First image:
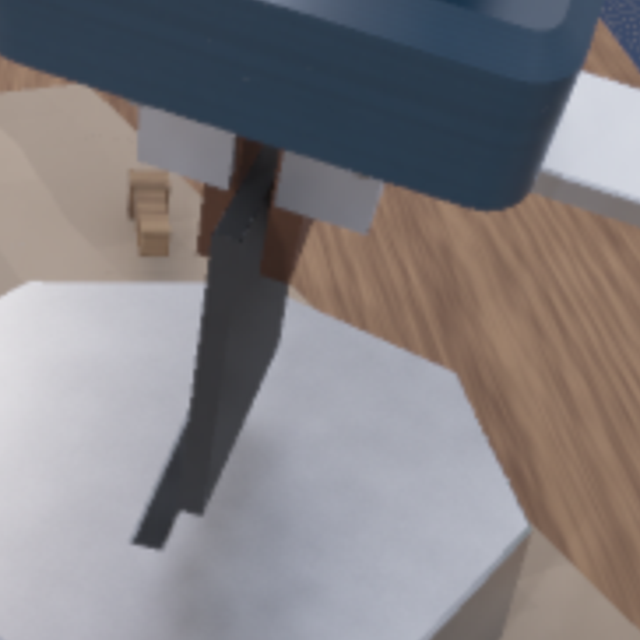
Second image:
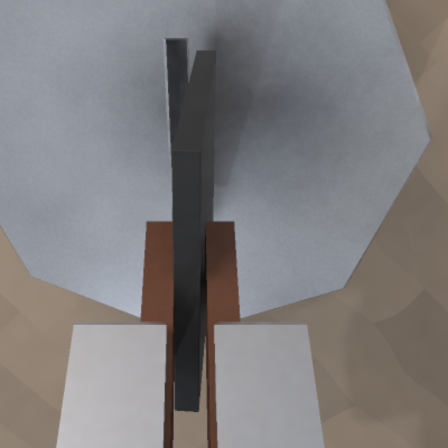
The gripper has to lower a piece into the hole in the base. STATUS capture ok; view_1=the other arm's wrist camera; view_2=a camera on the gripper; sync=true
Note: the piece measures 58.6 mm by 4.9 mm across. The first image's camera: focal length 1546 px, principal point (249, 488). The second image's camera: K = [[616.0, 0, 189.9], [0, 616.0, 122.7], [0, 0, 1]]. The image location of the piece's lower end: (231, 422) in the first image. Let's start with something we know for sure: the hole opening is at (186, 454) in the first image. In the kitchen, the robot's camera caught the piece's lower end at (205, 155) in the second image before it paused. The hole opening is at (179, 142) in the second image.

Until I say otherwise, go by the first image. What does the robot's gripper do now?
Swing the piece's tail end 2 degrees away from the camera, pivoting on its leading end. Twist it 2 degrees counterclockwise, as seen from its tail end. Shift the piece 8.1 mm left and 1.0 mm away from the camera. Then guide it straight in.
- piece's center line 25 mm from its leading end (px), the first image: (247, 315)
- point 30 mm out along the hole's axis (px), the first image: (200, 326)
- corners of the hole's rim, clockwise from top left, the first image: (207, 374), (233, 379), (161, 548), (131, 542)
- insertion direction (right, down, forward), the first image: [-0.11, 0.79, 0.61]
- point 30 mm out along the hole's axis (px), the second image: (164, 190)
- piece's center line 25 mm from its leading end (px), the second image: (198, 202)
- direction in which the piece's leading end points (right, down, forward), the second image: [0.08, -0.39, 0.92]
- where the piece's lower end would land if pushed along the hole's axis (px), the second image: (208, 141)
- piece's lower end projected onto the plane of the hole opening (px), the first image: (226, 462)
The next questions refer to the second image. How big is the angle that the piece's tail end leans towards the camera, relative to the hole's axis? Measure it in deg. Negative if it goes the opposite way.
-2
